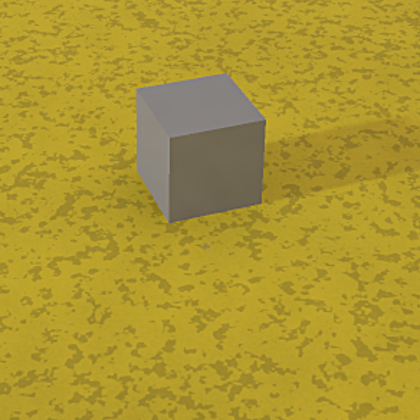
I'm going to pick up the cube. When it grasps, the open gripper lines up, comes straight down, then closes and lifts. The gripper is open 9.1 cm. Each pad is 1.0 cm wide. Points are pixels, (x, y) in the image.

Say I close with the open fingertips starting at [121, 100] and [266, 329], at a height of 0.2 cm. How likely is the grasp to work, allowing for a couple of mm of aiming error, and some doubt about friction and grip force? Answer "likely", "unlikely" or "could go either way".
likely
